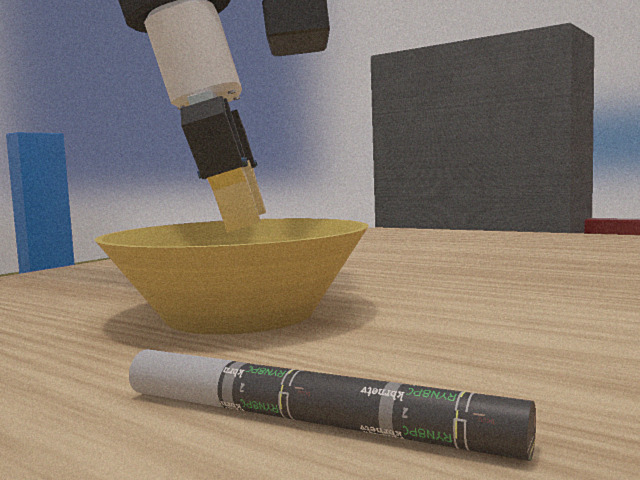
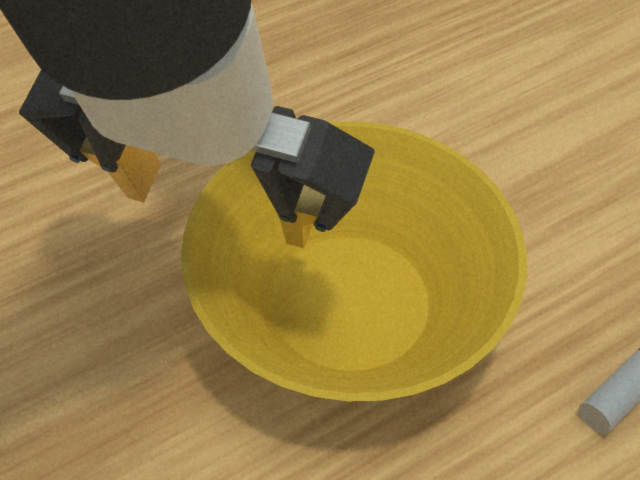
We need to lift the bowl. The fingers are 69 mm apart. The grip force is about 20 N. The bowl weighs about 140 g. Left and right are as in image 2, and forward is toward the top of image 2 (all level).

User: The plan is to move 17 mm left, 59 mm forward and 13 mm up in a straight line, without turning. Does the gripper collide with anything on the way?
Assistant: No.
